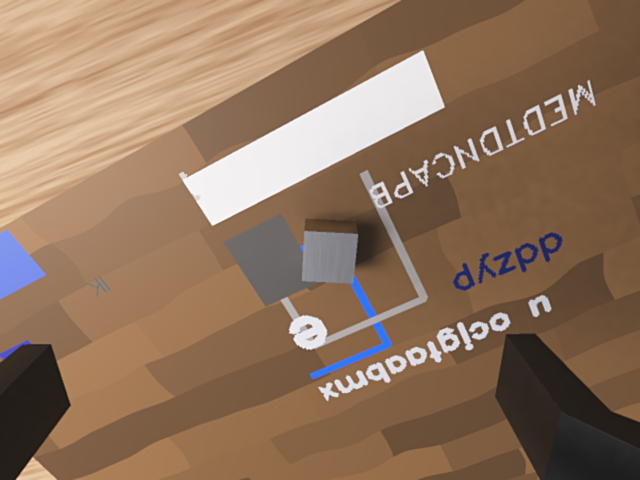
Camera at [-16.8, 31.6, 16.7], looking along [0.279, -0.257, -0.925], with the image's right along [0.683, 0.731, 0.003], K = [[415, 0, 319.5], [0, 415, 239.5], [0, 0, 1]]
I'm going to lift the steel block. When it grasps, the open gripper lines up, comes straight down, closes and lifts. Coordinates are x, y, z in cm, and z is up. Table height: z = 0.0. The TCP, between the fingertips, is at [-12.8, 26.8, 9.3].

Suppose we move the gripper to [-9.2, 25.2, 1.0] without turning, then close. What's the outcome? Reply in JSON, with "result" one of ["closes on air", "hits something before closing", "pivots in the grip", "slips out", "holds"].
{"result": "closes on air"}

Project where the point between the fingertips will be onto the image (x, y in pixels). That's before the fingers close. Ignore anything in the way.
[329, 313]

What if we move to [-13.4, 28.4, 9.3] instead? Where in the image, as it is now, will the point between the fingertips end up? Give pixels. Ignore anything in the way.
[315, 312]

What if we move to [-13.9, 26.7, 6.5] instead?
[259, 282]

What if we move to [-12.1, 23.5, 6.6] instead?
[229, 386]
